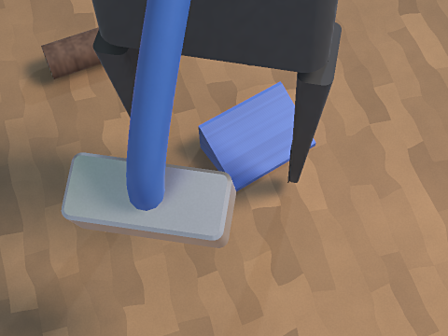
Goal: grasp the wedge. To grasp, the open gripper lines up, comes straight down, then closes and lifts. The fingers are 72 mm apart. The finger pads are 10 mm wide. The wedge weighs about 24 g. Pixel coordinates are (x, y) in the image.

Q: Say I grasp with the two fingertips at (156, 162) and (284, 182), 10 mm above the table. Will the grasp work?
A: No
